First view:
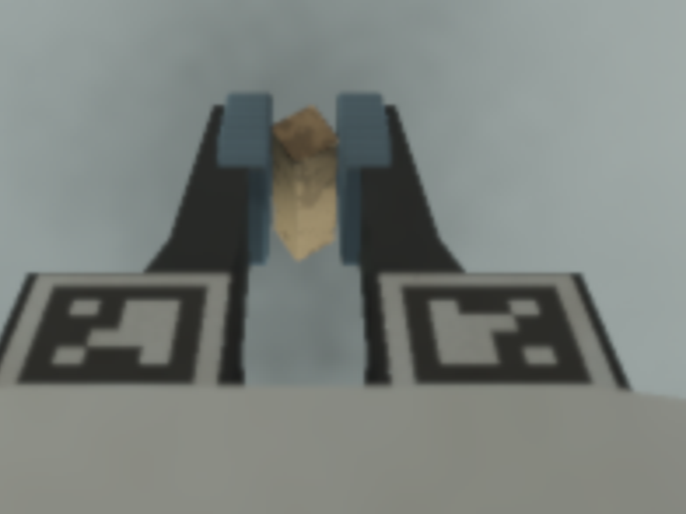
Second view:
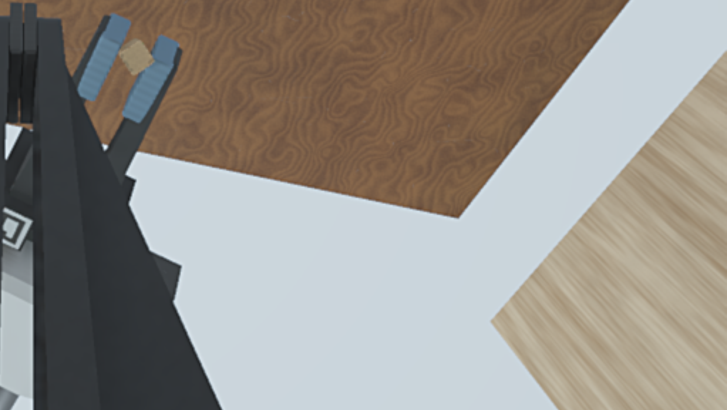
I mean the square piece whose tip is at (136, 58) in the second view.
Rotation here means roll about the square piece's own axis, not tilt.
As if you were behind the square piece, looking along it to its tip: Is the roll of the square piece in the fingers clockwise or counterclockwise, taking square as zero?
counterclockwise
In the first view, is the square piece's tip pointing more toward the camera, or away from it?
away
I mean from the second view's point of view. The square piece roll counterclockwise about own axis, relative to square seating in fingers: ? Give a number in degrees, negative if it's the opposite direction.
-31
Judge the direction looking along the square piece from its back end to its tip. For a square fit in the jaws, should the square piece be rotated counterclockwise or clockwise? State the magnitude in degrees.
clockwise, 31°
